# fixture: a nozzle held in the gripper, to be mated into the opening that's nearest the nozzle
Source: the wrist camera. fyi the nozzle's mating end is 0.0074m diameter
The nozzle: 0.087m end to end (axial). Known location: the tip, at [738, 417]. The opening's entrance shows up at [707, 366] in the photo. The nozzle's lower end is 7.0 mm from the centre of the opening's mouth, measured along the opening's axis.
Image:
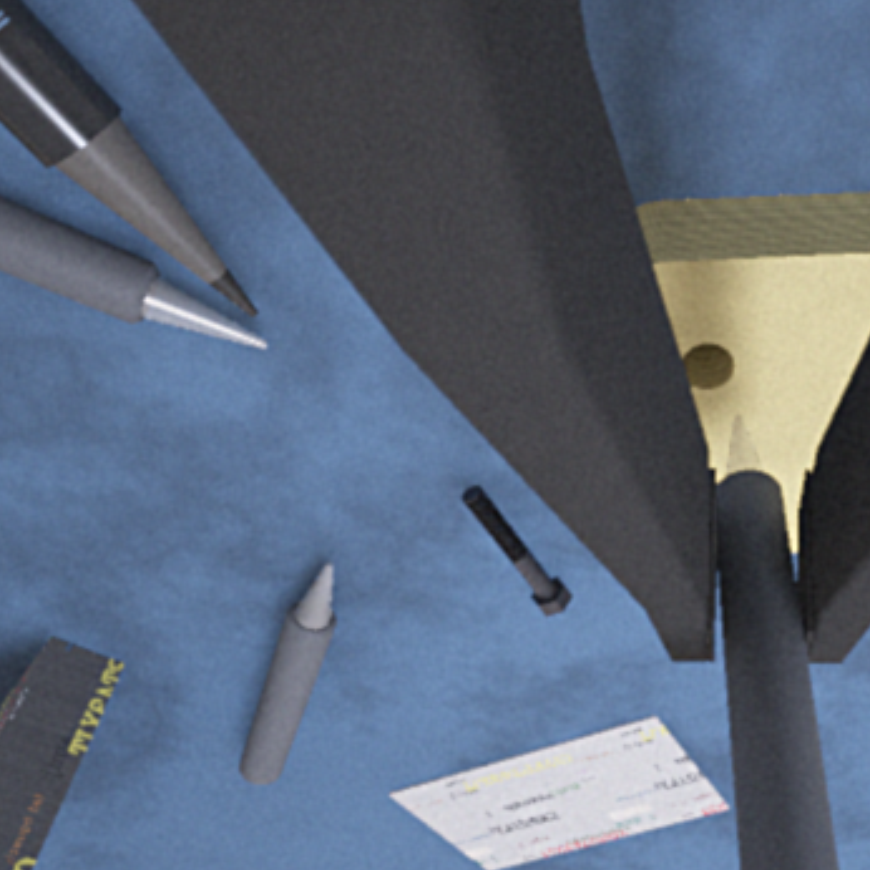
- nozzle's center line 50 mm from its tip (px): [764, 651]
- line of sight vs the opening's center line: 35°
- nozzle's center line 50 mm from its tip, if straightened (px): [764, 651]
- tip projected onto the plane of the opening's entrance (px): [735, 392]
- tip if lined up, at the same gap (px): [709, 391]
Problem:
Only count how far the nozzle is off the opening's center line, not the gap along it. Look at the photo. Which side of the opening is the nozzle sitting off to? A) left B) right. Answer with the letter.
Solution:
B
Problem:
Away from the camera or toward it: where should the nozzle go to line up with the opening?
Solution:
Toward it
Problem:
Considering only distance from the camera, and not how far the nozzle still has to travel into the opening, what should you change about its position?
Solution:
Move it closer to the camera
